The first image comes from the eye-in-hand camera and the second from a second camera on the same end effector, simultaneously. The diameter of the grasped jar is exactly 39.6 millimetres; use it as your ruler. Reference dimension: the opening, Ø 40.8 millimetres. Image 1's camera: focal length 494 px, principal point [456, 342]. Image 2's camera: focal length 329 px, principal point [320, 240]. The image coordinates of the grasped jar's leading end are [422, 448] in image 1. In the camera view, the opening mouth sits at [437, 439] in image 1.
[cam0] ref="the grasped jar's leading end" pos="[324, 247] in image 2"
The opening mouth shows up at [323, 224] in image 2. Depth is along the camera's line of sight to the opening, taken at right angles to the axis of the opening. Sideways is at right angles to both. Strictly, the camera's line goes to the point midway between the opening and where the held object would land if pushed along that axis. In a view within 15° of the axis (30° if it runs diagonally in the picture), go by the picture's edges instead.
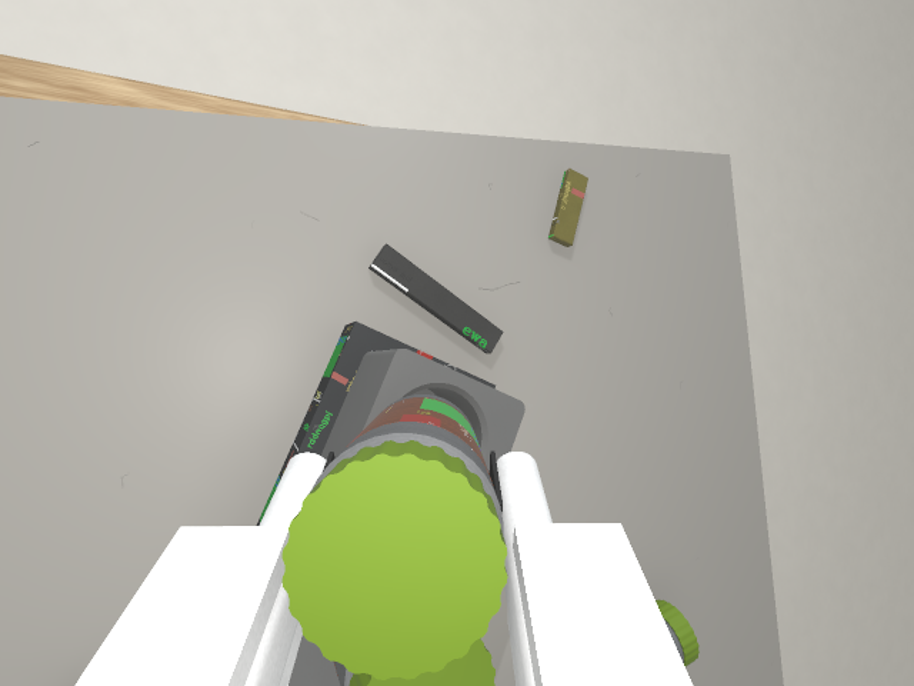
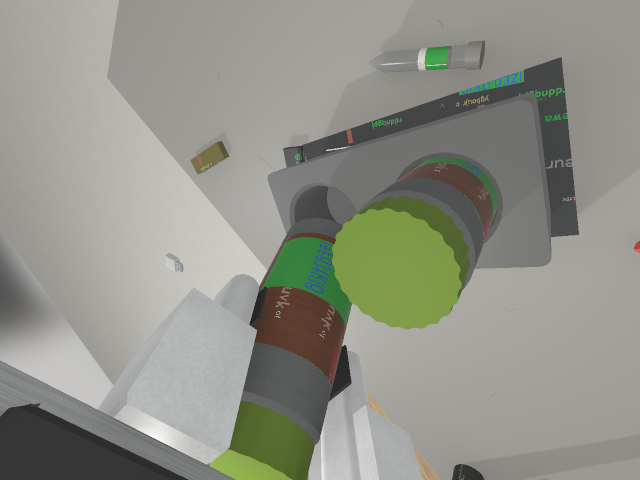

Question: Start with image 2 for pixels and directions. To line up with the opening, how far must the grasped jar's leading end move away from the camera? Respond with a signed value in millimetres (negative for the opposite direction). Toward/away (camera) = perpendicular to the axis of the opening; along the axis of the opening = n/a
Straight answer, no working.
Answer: +1

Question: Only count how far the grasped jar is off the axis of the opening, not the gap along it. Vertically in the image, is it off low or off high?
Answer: Low

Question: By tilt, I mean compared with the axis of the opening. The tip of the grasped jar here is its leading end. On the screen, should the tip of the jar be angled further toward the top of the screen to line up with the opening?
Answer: No

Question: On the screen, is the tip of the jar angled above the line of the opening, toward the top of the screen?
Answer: Yes

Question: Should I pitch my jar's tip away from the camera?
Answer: No.

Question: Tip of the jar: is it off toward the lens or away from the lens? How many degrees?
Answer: Away from the lens, 2°
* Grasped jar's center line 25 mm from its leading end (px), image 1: [418, 464]
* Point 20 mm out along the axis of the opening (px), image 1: [457, 447]
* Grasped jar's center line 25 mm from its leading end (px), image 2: [310, 283]
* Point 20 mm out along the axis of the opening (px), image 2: [301, 238]
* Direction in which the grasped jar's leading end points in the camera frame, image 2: [0.26, -0.64, 0.72]
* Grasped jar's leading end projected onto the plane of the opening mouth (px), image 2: [335, 238]
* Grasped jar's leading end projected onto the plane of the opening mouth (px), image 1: [413, 443]
